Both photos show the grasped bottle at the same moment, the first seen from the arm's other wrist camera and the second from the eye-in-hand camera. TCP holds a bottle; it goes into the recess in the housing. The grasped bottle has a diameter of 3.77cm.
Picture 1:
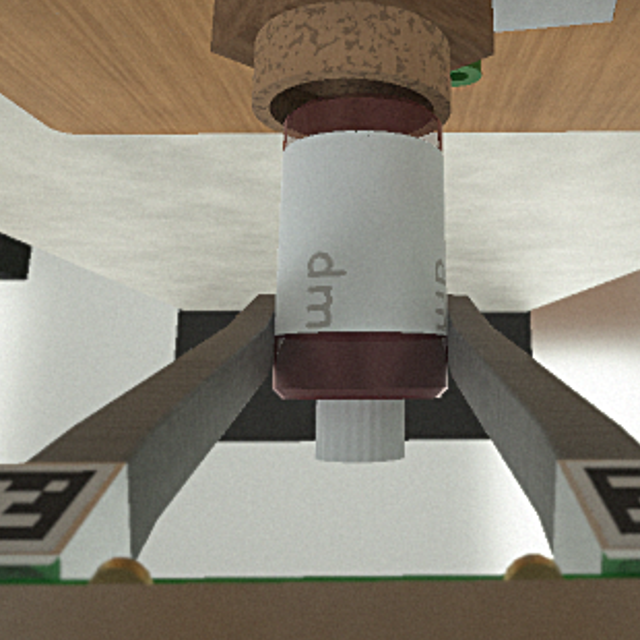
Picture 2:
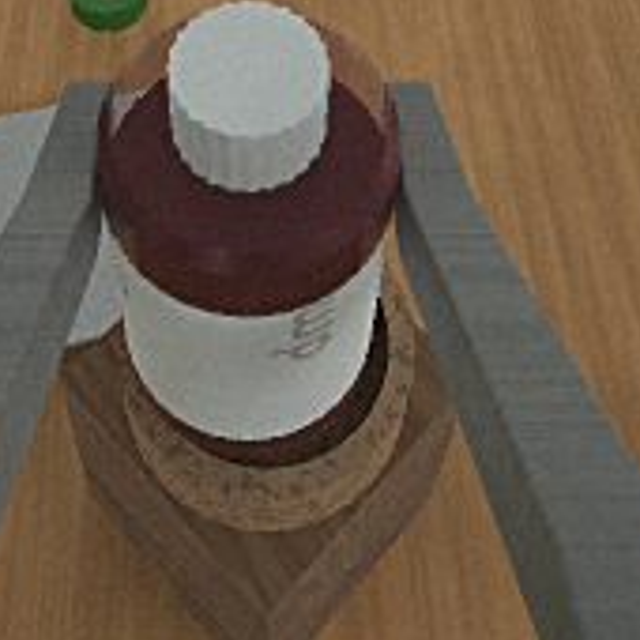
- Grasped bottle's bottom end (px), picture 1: (363, 121)
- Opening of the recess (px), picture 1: (352, 113)
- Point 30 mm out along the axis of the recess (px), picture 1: (350, 235)
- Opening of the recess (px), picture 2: (266, 336)
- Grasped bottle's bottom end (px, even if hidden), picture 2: (248, 336)
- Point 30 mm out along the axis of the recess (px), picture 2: (268, 250)
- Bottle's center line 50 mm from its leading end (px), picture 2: (248, 176)
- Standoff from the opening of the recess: 2.4 mm
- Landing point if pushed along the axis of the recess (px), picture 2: (248, 342)
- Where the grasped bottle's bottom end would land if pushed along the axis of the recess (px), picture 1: (363, 112)
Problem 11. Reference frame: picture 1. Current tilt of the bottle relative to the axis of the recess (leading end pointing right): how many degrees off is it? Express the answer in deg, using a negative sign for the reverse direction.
0
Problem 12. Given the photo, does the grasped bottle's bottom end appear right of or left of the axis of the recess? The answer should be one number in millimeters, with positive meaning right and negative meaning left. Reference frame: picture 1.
2.8
